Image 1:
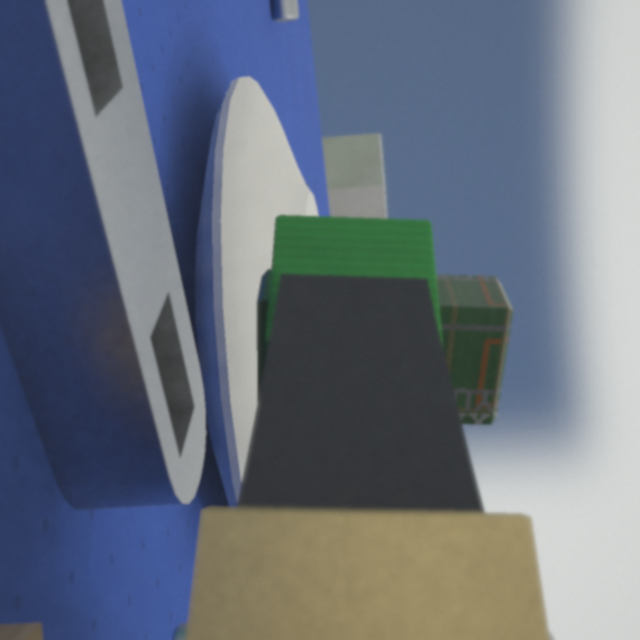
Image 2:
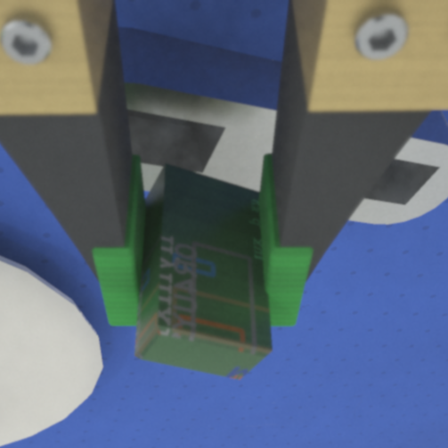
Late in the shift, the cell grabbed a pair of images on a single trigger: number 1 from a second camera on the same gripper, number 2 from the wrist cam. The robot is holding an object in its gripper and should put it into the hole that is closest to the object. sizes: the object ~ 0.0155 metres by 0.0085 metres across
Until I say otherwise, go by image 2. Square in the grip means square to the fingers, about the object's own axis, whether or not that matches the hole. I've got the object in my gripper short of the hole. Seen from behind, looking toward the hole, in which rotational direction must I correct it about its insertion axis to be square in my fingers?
Counter-clockwise
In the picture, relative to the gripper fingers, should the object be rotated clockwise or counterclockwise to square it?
It should be rotated counterclockwise.
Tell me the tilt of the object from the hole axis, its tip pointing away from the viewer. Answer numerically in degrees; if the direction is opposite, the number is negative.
2
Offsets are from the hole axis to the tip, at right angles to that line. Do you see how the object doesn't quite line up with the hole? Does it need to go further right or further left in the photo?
It needs to go further left.
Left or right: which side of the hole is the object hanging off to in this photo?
right
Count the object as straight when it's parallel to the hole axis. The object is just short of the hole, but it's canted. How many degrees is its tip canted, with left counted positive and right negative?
-7°
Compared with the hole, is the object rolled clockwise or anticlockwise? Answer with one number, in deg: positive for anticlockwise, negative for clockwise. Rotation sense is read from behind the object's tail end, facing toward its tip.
-4
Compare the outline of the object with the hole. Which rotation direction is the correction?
Counterclockwise
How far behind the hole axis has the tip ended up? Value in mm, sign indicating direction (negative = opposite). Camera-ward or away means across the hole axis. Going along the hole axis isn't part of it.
1
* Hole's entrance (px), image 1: (174, 375)
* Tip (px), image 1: (259, 343)
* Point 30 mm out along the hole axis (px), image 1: (419, 359)
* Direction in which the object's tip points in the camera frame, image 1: [-1.00, -0.03, -0.04]
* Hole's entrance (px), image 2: (163, 142)
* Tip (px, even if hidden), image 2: (202, 192)
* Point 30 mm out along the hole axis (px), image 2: (183, 298)
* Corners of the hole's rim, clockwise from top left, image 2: (118, 107), (226, 127), (202, 172), (102, 157)
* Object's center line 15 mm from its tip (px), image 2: (202, 272)
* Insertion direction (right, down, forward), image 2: [-0.10, -0.82, 0.57]
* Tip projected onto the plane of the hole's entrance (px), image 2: (193, 140)
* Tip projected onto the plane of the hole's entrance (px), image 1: (164, 350)
